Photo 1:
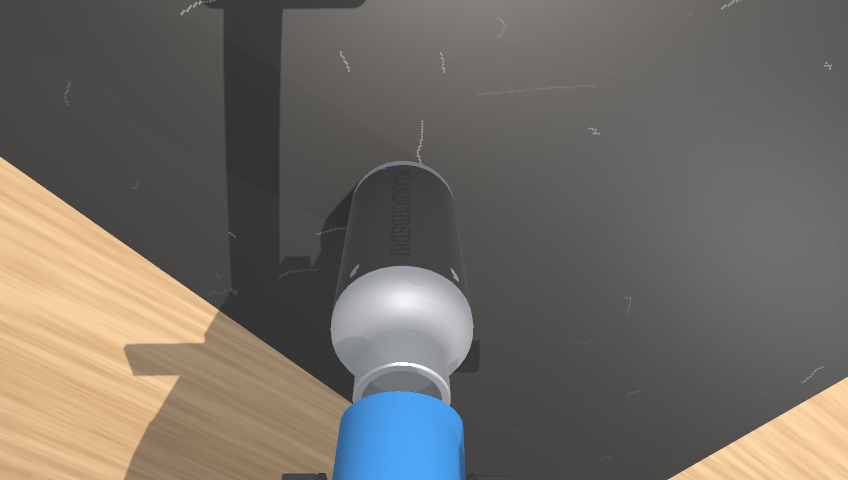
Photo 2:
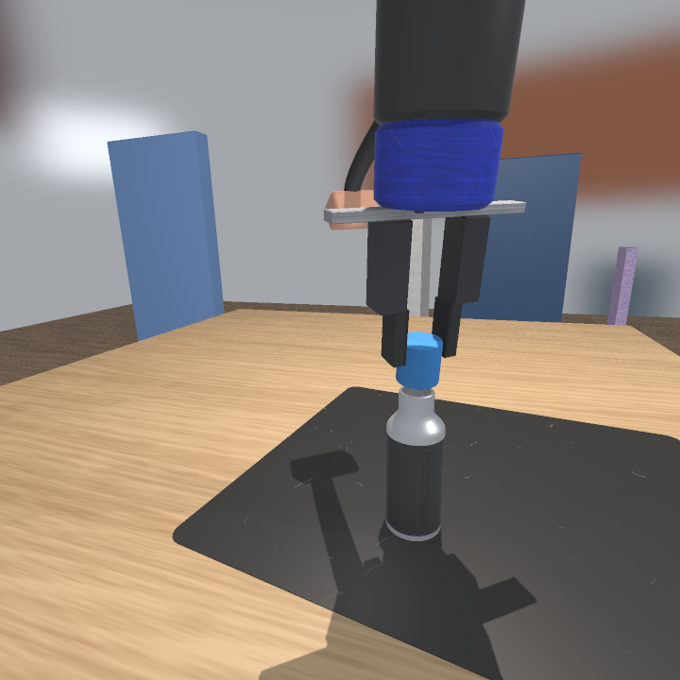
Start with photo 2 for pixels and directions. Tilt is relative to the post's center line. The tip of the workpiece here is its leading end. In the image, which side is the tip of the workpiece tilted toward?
Left
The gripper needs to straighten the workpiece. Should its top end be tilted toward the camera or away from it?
away
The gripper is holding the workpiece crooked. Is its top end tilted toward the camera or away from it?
toward
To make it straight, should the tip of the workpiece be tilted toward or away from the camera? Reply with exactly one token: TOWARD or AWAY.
TOWARD
